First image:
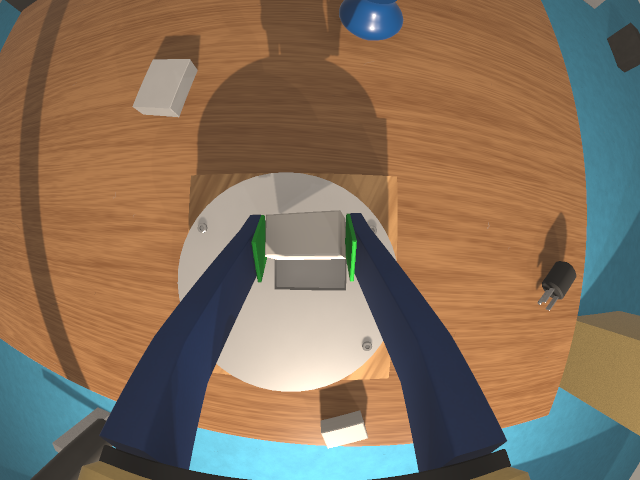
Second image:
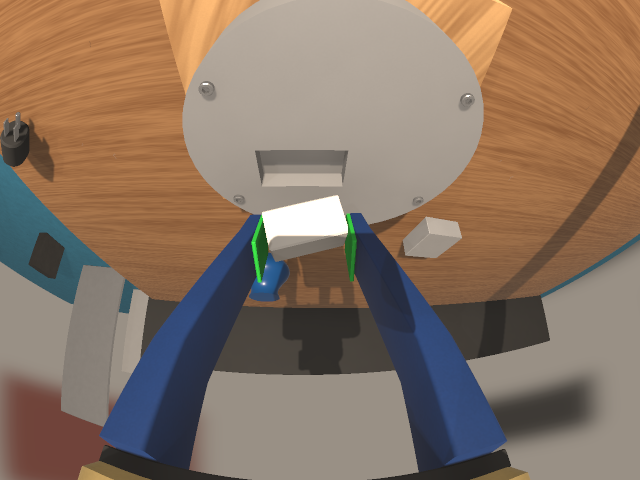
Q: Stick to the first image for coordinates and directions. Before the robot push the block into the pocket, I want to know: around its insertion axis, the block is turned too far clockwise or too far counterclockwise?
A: Too far counterclockwise

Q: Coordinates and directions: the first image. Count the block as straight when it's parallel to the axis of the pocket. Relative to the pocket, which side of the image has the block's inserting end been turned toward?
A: Right

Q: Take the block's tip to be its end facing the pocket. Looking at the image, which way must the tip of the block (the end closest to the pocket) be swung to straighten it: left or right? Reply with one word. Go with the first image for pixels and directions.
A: left

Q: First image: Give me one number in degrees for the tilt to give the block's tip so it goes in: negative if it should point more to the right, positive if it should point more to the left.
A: +13.7°

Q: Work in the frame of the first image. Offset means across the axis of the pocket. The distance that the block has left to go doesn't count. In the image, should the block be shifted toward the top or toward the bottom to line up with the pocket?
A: Toward the bottom

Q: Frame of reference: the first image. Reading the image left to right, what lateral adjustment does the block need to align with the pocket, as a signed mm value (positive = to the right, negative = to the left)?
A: -1.0 mm

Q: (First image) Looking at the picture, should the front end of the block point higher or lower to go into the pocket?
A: higher

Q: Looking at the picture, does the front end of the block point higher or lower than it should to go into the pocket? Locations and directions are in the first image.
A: lower
